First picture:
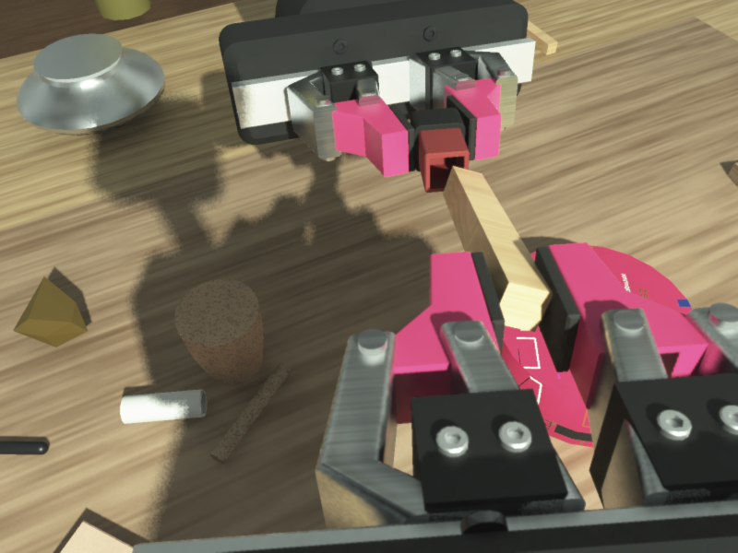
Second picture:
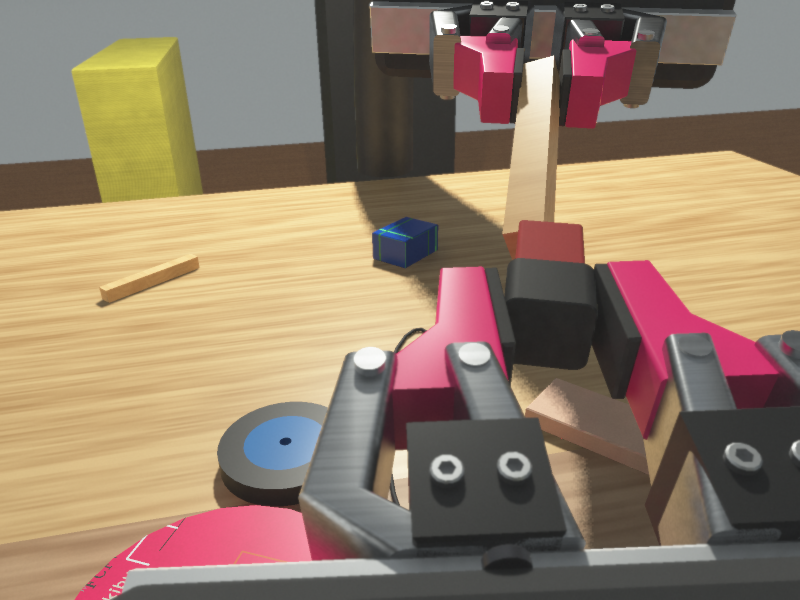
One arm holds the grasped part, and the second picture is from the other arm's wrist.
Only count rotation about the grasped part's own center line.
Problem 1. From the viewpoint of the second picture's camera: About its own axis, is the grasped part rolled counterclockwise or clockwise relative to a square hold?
counterclockwise
